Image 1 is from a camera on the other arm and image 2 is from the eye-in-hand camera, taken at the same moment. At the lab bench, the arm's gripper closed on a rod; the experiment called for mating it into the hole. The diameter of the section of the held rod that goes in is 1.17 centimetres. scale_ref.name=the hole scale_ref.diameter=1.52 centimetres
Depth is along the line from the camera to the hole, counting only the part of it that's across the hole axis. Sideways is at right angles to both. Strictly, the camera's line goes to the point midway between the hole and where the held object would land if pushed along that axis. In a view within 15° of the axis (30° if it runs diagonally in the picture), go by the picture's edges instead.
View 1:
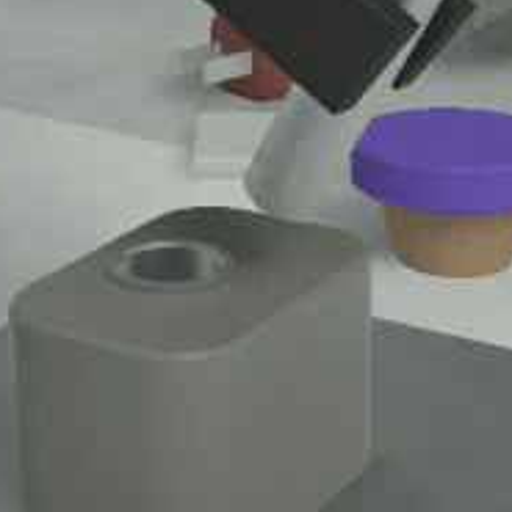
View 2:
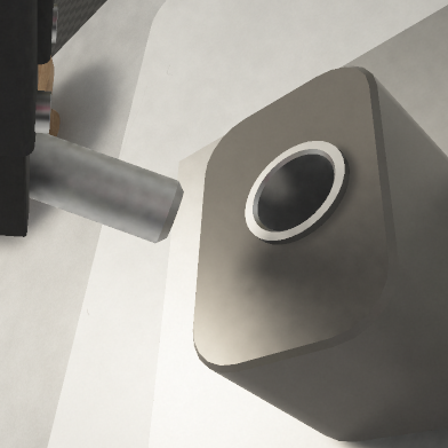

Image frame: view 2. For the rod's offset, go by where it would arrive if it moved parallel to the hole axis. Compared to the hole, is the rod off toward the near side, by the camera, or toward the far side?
Toward the far side, 5.7 mm.
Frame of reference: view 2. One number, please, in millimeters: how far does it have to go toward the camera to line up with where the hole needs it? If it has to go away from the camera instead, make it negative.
+5.7 mm
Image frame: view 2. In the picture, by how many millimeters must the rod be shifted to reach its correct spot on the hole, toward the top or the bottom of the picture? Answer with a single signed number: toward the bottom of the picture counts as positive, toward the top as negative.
-15.5 mm
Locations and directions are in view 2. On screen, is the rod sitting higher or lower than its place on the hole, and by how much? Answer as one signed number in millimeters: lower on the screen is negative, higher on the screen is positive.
-15.5 mm
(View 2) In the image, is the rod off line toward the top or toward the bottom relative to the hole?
Toward the bottom
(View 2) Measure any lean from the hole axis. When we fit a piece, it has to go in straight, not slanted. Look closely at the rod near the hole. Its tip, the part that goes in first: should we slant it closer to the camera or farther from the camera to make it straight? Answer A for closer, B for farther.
B
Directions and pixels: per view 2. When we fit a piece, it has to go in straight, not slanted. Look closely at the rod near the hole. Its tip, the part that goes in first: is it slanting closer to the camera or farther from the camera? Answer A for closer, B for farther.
A
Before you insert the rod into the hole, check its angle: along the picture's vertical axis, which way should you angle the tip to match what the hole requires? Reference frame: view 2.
Down
